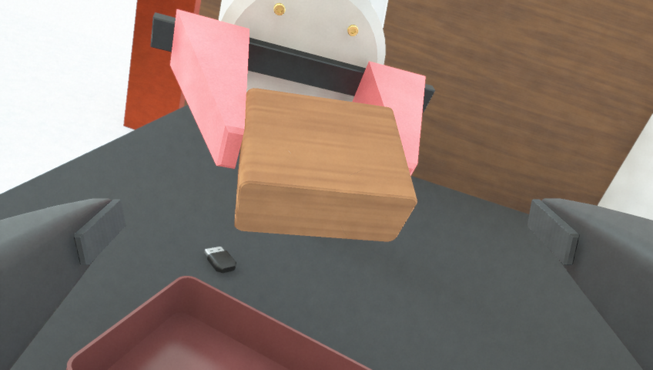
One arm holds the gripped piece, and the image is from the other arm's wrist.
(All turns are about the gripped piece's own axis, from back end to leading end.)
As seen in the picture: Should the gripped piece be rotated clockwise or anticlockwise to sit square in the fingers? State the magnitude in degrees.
6° clockwise
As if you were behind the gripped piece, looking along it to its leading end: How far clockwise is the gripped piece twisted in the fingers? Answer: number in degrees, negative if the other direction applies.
+6
